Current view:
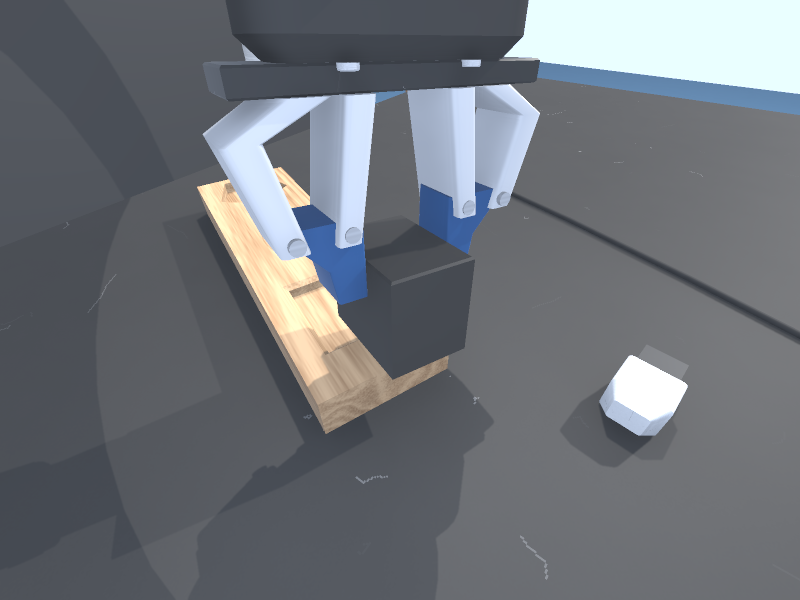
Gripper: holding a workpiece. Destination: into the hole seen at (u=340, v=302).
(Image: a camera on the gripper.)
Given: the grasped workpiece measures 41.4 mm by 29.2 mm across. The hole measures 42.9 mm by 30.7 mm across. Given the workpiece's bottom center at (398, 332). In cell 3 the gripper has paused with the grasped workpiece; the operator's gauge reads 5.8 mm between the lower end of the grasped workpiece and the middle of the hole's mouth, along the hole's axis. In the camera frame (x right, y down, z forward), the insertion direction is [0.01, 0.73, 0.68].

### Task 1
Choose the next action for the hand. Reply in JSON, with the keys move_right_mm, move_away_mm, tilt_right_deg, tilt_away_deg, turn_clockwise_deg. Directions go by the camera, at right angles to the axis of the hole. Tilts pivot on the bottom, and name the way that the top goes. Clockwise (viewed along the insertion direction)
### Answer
{"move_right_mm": -21.5, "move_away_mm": 26.4, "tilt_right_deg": -2, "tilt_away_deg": -8, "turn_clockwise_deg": 0}
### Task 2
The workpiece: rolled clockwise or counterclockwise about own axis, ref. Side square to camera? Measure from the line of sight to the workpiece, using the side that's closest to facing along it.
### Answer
Counterclockwise
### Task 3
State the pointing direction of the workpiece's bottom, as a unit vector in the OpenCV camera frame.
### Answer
[0.00, 0.82, 0.57]
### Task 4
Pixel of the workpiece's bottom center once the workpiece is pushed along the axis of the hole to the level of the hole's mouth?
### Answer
(398, 342)
